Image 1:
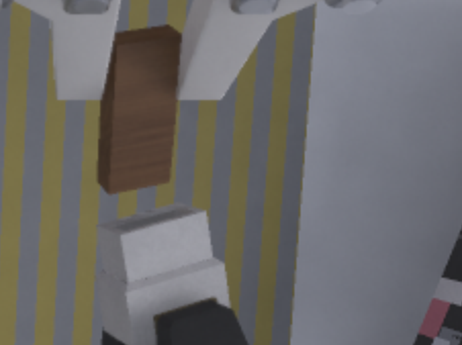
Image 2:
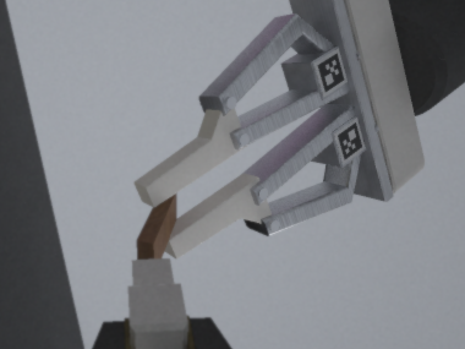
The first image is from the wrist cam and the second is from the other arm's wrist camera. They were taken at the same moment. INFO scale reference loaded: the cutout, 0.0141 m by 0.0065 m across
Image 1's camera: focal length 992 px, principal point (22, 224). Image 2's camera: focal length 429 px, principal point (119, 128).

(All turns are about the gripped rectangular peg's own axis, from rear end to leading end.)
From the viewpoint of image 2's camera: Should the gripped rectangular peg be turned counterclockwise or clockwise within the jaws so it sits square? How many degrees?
Counterclockwise, 21°

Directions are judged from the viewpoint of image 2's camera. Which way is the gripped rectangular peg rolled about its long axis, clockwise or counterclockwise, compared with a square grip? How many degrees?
Clockwise, 21°

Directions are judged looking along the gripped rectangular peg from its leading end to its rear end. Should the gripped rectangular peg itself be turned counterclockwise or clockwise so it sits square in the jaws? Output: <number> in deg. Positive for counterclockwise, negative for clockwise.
21

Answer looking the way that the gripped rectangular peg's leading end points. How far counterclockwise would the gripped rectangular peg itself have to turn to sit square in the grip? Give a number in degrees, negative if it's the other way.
-21
